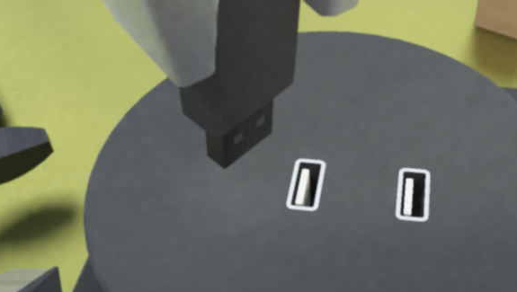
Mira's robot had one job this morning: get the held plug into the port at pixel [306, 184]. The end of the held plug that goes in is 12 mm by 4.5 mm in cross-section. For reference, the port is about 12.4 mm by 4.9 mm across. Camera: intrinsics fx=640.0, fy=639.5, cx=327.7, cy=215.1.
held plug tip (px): (240, 144)
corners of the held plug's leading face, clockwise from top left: (206, 156), (254, 119), (272, 133), (224, 170)
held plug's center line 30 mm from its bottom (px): (238, 4)
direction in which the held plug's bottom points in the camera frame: [-0.11, 0.55, 0.83]
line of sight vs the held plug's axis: 40.0°
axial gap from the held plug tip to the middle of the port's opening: 20 mm
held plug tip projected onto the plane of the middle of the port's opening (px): (251, 215)

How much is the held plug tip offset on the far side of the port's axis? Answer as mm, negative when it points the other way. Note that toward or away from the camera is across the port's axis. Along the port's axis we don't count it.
-7

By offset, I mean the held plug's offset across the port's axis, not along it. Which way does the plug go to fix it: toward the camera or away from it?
Away from the camera, 7 mm.

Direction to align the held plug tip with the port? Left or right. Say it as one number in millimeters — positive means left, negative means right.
-12

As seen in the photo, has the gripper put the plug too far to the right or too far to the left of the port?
It has put it too far to the left.

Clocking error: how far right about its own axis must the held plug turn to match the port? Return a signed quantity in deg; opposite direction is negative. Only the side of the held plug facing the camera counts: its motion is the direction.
32.5

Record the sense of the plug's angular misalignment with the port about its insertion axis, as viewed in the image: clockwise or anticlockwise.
clockwise

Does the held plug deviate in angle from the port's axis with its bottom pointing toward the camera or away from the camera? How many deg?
away, 5.4°

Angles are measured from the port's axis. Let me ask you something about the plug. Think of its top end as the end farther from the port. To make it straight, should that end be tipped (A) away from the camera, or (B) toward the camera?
A

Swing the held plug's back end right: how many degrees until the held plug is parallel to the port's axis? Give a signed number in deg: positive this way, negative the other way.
-5.9
